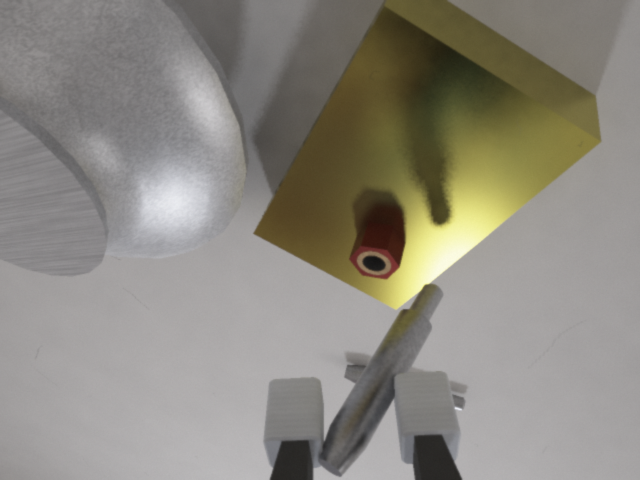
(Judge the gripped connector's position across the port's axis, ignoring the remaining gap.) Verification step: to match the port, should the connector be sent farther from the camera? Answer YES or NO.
NO
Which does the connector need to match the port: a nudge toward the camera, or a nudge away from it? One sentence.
It needs a nudge toward the camera.
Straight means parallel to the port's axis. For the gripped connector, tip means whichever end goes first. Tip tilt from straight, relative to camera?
2° toward the camera.
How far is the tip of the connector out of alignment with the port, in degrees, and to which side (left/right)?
16 degrees, right
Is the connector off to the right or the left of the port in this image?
The right
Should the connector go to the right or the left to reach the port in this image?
The left
